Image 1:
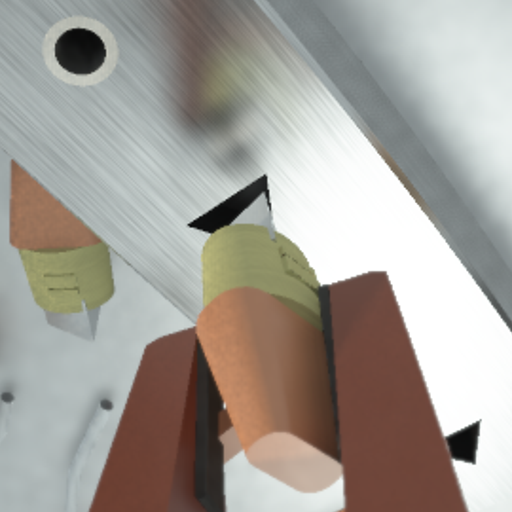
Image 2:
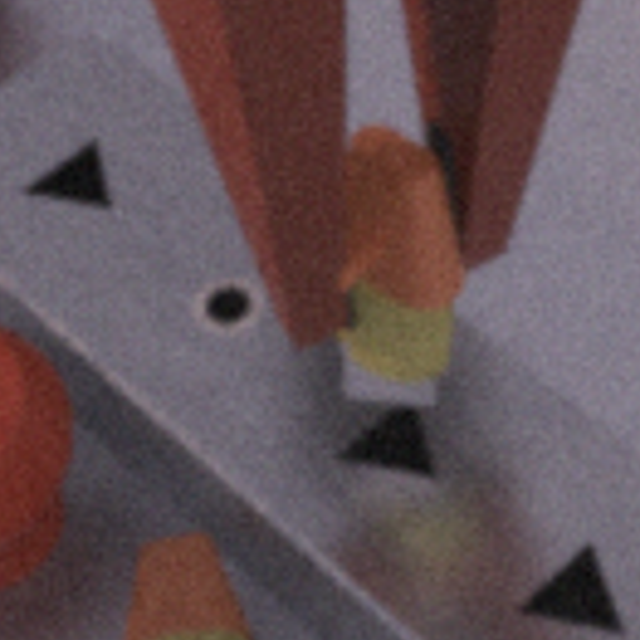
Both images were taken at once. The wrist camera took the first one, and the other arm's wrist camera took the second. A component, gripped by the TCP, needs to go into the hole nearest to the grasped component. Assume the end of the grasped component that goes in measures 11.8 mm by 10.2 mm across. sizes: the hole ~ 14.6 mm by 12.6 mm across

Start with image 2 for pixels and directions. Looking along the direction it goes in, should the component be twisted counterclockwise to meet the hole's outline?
No.
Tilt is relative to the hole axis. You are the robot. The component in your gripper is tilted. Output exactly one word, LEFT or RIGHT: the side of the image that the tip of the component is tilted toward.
LEFT
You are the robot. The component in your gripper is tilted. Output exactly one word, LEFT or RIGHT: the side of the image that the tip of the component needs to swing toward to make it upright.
RIGHT
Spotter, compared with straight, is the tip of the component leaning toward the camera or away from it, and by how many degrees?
Toward the camera, 5°
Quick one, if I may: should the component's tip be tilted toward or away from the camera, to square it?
Away
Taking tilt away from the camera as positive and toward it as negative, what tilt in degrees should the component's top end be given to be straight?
-5°
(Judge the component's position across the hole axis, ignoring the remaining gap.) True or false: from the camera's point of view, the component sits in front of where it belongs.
False
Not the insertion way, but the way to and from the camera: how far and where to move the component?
3.7 mm closer to the camera
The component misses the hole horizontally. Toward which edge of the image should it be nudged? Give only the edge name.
left
